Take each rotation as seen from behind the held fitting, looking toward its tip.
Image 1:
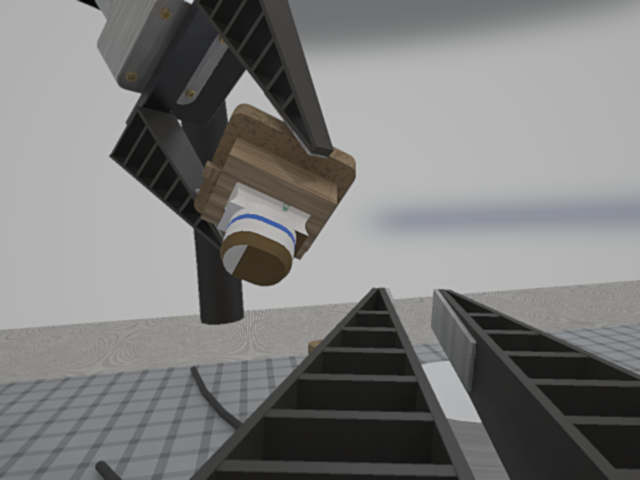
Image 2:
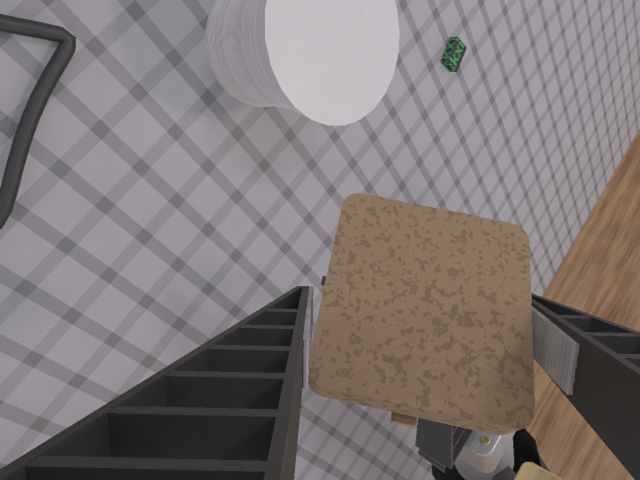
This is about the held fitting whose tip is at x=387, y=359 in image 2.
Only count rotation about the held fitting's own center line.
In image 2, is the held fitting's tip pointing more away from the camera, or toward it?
Away
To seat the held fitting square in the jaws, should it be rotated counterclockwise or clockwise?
Counterclockwise
